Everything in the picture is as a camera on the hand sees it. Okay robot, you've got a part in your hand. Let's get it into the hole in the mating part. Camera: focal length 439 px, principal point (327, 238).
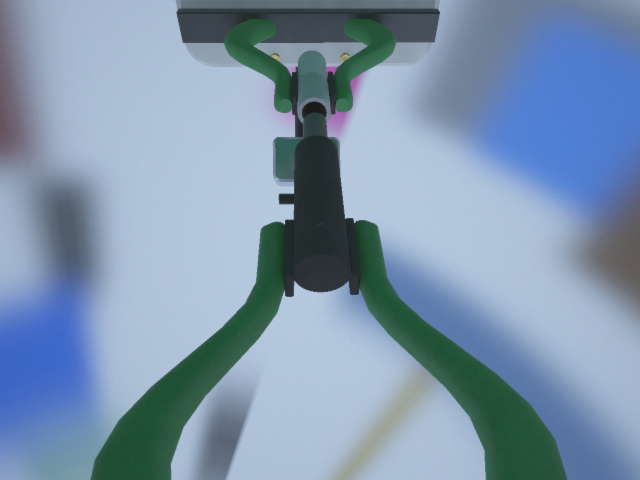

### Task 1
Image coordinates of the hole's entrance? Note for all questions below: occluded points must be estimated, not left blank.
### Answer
(314, 113)

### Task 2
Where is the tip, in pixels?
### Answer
(314, 122)

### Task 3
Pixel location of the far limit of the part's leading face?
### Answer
(315, 132)

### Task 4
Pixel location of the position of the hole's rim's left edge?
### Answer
(301, 113)

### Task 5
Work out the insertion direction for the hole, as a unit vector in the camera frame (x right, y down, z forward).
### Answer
[-0.05, -0.71, 0.70]

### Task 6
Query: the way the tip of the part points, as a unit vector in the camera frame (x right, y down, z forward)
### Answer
[-0.05, -0.71, 0.70]

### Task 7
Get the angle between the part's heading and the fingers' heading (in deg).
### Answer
0 degrees

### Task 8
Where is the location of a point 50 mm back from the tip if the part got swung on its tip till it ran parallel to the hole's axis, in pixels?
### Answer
(320, 234)

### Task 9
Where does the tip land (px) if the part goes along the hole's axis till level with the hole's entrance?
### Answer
(314, 113)
